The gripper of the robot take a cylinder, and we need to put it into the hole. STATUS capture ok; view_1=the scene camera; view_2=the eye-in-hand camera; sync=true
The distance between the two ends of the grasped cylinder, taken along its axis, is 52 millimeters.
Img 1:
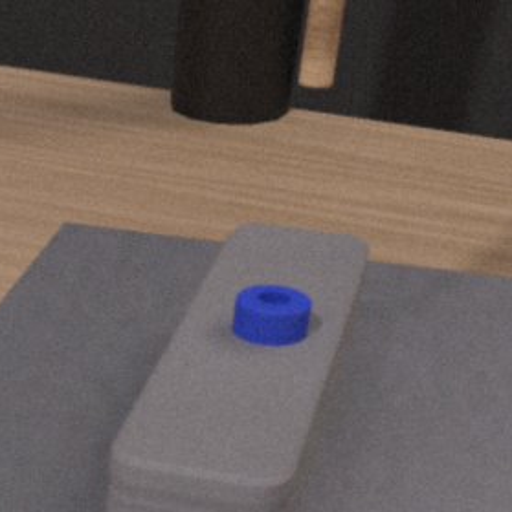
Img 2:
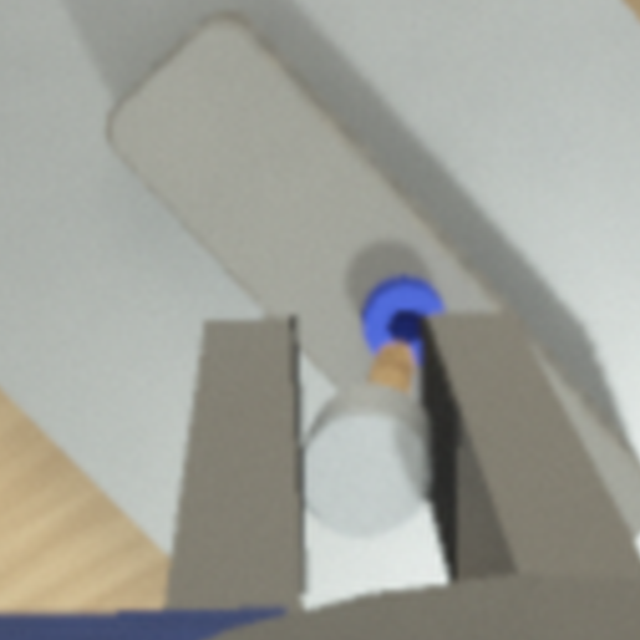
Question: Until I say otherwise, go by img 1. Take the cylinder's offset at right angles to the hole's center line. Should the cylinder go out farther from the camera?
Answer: No

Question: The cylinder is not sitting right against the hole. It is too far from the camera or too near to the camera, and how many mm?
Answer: Too far from the camera, by 5.7 mm.

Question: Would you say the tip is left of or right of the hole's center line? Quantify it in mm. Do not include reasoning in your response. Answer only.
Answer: 1.4 mm right

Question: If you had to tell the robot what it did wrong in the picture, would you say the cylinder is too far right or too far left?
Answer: I'd say it's too far right.

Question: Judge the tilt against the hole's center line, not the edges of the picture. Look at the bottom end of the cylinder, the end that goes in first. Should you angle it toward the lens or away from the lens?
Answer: away
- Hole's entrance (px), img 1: [274, 298]
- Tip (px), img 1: [315, 85]
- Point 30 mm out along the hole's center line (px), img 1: [301, 113]
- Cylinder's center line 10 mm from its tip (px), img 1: [325, 16]
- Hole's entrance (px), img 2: [405, 326]
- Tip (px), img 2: [395, 361]
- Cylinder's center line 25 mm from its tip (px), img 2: [382, 408]
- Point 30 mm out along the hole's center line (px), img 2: [419, 390]
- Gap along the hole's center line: 32.7 mm
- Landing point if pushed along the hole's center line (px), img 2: [383, 294]
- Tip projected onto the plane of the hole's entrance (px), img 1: [284, 286]

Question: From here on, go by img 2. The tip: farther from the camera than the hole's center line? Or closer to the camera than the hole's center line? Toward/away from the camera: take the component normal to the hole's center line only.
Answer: Closer

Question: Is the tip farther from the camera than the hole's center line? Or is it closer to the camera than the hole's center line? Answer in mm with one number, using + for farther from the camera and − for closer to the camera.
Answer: -5.4

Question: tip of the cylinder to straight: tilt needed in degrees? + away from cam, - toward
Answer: -6°

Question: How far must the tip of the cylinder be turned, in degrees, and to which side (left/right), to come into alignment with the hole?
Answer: 5 degrees, left

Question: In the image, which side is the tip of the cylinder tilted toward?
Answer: Right
